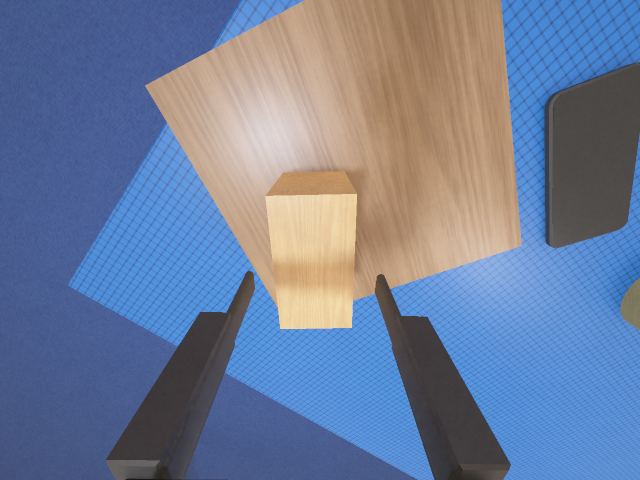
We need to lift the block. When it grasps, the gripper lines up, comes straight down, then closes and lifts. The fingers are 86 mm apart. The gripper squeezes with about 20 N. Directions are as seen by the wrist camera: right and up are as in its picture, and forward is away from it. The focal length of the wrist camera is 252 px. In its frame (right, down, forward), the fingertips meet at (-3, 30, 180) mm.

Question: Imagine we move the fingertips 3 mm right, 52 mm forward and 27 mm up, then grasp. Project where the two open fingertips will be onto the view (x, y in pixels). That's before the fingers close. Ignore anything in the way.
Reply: (272, 242) and (366, 244)

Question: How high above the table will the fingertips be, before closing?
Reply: 41 mm

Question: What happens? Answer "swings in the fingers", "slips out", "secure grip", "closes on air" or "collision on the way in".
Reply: secure grip

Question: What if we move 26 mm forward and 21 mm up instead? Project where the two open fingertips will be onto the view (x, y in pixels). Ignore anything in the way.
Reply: (263, 249) and (368, 252)

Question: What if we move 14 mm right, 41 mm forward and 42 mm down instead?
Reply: (282, 321) and (380, 323)

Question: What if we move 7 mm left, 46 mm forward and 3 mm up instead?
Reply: (259, 269) and (355, 271)

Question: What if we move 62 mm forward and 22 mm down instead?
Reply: (271, 293) and (361, 295)

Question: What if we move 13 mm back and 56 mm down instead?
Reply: (249, 368) and (379, 370)

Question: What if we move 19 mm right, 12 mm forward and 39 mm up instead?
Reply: (283, 227) and (396, 230)

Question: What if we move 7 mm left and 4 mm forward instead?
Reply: (246, 279) and (364, 282)

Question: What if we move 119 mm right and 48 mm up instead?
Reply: (422, 212) and (541, 215)
